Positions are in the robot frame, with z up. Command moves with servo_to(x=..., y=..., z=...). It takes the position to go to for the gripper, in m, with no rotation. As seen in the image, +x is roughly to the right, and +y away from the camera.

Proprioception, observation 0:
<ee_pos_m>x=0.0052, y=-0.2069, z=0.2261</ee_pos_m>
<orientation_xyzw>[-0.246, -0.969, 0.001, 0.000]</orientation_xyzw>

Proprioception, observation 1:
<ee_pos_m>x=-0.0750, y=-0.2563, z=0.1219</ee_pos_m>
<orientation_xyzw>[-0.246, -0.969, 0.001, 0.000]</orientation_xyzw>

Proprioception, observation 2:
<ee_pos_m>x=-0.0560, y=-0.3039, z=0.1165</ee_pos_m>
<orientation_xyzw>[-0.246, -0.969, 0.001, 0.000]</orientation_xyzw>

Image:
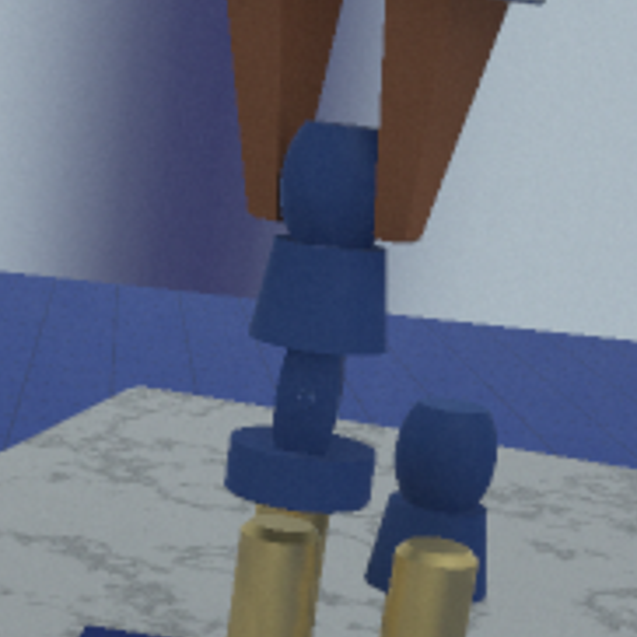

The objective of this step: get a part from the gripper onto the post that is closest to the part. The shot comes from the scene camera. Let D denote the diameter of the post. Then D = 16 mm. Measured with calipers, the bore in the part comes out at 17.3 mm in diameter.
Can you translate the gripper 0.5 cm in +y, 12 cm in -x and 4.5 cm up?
servo_to(x=-0.1760, y=-0.2989, z=0.1615)
